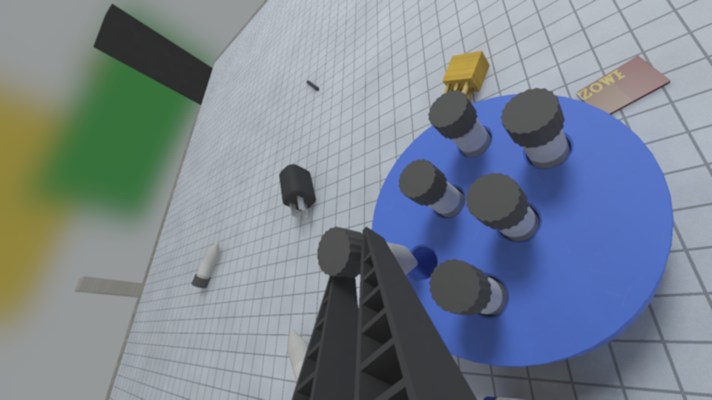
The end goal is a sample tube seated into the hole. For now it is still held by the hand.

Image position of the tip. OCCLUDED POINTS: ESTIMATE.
(414, 263)

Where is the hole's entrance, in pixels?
(421, 262)

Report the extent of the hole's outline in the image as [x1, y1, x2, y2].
[406, 246, 436, 279]

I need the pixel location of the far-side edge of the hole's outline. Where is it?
(407, 257)

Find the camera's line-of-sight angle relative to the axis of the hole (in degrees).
31.4°

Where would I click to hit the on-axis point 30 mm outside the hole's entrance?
(391, 251)

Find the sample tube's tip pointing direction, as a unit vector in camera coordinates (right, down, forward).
[0.69, 0.23, 0.69]

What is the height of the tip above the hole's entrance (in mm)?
2 mm

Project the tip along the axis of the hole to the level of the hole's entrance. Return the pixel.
(415, 263)

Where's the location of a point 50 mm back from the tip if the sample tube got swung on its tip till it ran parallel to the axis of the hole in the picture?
(359, 243)

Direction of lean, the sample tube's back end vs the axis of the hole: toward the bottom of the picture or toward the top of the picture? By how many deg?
down, 6.0°

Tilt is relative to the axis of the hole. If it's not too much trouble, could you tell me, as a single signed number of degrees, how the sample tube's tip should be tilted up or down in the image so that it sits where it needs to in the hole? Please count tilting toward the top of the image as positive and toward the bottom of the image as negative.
-6.0°

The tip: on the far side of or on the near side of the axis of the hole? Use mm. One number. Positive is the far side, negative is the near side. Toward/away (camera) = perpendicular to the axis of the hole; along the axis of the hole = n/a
+3

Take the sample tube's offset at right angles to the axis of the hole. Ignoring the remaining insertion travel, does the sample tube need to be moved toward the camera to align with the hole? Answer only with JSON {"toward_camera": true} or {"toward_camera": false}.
{"toward_camera": true}
